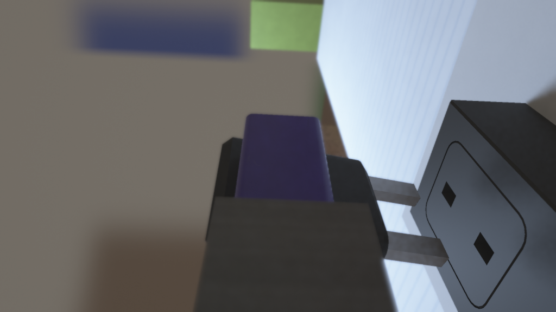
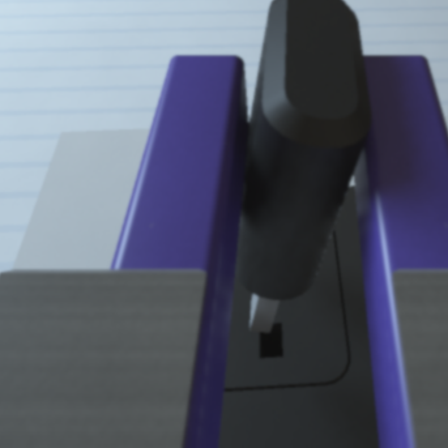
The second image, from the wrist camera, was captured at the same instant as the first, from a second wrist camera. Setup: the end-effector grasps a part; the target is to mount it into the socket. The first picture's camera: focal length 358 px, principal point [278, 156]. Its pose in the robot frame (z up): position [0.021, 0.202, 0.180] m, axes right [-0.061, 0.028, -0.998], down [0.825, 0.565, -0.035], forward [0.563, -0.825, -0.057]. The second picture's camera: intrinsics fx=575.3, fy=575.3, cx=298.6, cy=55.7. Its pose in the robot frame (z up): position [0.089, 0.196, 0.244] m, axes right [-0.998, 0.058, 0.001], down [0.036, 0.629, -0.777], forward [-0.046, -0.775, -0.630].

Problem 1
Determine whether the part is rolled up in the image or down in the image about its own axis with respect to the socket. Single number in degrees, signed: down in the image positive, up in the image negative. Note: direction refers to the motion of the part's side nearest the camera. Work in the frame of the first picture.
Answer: 3
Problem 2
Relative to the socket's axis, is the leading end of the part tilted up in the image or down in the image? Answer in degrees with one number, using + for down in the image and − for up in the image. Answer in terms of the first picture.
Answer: 7
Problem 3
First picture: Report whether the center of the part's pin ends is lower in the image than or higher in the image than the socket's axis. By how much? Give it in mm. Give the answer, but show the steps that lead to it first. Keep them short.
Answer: Leading end at [427, 221], socket at [464, 218]
Gap along the axis ≈ 10.7 mm
Pushed straight in, it lands at [463, 222]
Its miss has a component of 3.7 px down in the image
Scale that way ≈ 3.48 px/mm
Offset = 3.7 / 3.48 = 1.1 mm
=> Lower, 1.1 mm
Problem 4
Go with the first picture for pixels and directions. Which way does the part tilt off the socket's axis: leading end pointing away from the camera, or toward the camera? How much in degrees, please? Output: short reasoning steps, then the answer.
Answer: If it were straight, the part would be seen about 64° from end-on
It's seen about 57° from end-on
Its tail end leans 64 - 57 = 7° toward the camera, so its leading end points away from the camera
=> Away, 7°
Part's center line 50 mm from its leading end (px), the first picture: [259, 194]
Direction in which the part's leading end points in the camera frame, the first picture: [0.97, 0.17, 0.16]
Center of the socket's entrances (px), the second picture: [270, 291]
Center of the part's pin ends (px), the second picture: [262, 267]
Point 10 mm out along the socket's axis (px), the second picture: [268, 267]
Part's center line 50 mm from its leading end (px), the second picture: [304, 101]
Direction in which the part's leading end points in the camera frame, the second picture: [-0.17, 0.77, 0.62]
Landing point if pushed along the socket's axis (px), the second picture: [264, 292]
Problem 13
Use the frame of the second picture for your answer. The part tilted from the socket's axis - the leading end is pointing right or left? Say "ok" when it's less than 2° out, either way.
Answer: Left
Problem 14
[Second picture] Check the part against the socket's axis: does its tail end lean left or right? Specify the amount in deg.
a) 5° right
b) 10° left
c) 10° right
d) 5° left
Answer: c
